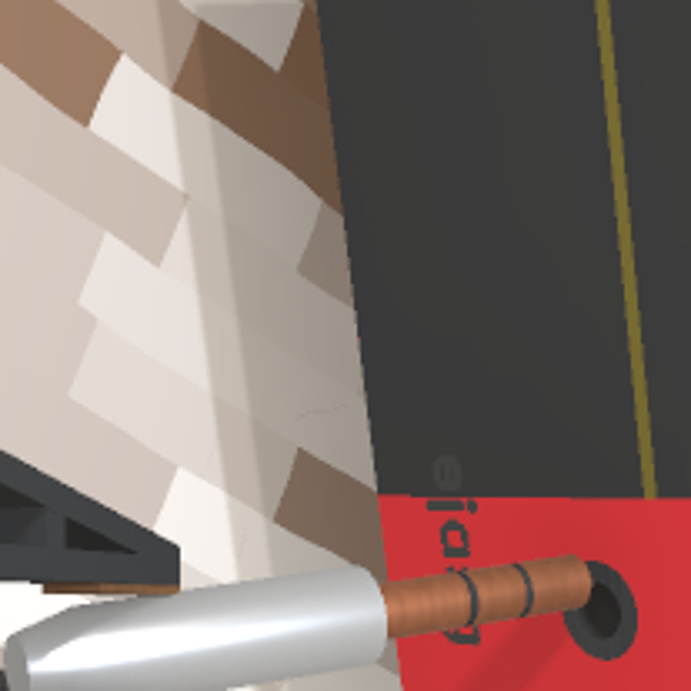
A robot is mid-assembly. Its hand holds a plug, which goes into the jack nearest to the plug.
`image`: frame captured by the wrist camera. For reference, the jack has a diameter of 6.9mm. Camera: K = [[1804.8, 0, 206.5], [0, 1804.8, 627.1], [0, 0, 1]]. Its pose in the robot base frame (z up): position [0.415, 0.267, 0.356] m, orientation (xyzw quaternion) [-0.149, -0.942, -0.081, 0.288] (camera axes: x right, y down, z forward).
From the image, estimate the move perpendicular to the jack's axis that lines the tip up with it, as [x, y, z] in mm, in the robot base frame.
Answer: [0.5, 3.9, 1.0]
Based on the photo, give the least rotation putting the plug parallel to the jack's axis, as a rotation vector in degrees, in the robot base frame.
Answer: [-1, -9, 4]
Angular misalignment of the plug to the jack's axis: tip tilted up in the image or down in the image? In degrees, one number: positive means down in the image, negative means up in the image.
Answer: 6
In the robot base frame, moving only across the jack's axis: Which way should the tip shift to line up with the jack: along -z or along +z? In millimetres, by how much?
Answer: +z, 1.0 mm
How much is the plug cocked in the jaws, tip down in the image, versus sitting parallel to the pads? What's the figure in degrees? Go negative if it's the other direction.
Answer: -8
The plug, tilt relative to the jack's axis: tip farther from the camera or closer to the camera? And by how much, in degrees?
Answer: Closer, 7°
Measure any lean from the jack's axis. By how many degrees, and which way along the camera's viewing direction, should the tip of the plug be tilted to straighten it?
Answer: 7° away from the camera
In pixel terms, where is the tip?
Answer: (580,580)
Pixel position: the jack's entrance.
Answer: (598,610)
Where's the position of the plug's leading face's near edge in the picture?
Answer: (591,576)
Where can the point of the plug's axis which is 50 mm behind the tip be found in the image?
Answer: (197,641)
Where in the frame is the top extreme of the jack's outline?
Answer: (590,582)
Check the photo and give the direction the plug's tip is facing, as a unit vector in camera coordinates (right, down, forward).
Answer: [0.89, -0.14, 0.42]
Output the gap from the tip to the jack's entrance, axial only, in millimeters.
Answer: 1.5 mm
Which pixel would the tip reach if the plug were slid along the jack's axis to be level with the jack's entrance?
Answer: (589,577)
